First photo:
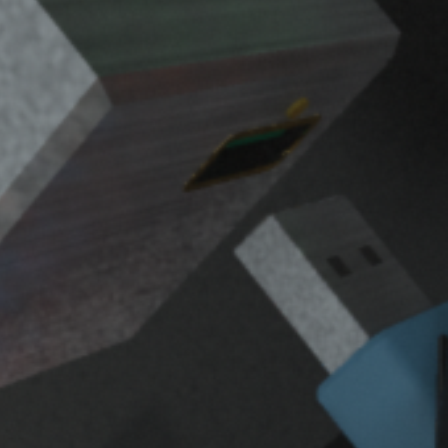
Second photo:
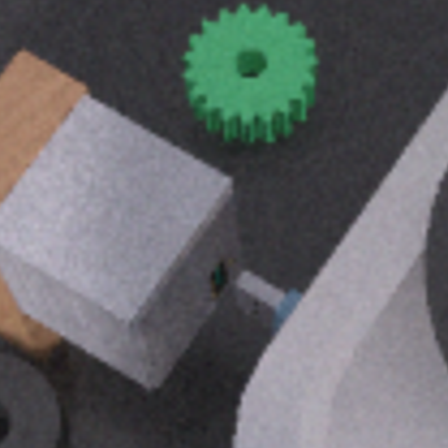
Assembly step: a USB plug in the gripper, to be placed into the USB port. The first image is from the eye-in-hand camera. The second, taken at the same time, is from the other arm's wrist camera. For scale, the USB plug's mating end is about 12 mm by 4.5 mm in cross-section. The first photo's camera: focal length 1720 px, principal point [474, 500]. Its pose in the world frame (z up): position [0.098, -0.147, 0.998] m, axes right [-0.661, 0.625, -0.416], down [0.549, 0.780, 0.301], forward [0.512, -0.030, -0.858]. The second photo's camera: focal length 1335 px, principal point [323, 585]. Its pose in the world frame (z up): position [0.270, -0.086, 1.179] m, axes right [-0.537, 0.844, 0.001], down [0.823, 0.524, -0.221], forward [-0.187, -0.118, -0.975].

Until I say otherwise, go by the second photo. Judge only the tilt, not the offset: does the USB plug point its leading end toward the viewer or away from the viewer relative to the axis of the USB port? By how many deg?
0°
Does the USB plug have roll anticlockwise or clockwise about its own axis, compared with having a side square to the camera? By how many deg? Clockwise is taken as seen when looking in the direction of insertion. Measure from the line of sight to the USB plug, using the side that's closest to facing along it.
Hard to tell from this view: probably between 46° clockwise and 7° clockwise. A closer look or another angle would help.
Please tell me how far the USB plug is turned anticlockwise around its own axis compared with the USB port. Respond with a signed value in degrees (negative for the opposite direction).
-2
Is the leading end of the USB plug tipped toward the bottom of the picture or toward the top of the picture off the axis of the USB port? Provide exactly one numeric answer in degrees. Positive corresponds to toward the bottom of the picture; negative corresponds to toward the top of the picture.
0
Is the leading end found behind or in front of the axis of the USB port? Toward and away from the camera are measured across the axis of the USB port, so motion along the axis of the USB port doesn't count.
In front
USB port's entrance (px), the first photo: [253, 152]
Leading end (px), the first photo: [289, 221]
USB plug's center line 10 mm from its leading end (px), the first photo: [371, 323]
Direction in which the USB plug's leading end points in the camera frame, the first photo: [-0.62, -0.78, 0.03]
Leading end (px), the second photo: [240, 288]
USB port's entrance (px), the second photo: [218, 279]
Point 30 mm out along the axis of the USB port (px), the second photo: [324, 341]
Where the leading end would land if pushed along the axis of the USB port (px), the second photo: [218, 275]
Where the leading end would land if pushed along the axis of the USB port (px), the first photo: [237, 156]
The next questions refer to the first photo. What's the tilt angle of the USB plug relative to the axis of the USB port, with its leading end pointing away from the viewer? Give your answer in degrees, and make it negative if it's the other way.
0
